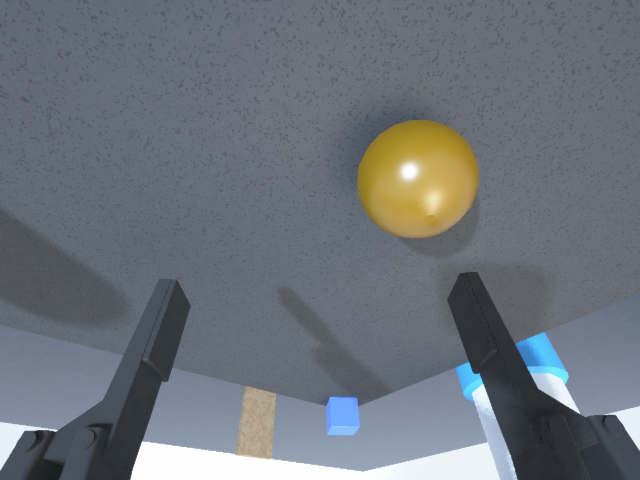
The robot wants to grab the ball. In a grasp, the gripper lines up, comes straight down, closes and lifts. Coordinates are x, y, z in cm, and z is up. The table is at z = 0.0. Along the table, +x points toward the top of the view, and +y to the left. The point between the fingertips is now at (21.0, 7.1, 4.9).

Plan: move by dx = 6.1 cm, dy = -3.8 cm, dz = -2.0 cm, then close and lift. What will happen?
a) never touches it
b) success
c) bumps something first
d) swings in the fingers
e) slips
e
